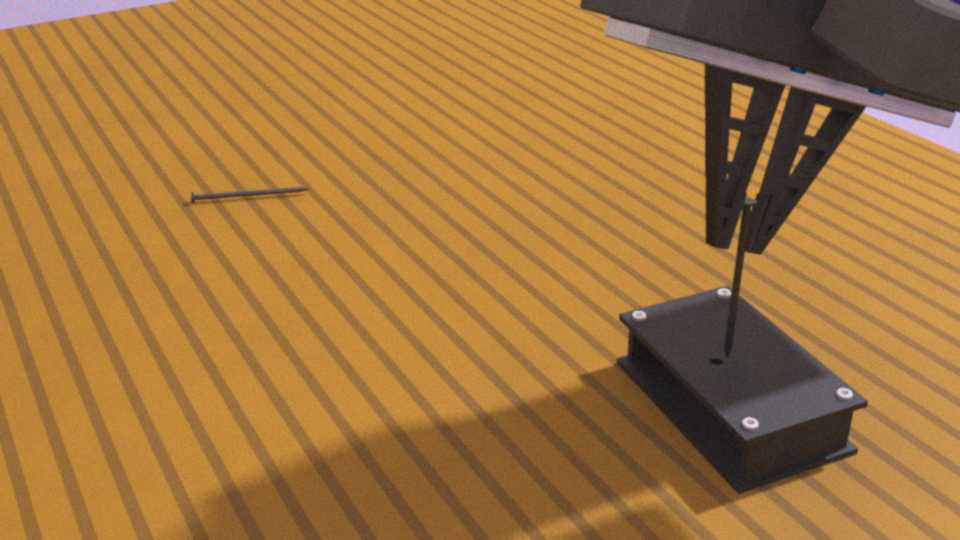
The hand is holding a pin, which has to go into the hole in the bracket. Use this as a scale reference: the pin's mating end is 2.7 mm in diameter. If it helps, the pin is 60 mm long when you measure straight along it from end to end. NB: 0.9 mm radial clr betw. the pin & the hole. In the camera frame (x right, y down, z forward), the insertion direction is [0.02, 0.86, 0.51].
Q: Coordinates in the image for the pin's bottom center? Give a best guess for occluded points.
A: (726, 358)
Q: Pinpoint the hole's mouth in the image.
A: (716, 360)
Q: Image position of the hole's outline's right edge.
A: (723, 361)
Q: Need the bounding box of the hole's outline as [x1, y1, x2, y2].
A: [710, 356, 723, 364]
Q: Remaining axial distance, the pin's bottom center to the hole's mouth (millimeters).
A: 1 mm
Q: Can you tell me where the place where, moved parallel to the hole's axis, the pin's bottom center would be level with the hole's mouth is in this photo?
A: (726, 361)
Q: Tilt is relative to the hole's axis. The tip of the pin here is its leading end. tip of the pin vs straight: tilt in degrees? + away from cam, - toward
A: -7°
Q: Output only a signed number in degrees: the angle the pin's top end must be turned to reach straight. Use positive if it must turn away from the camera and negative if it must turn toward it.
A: -7
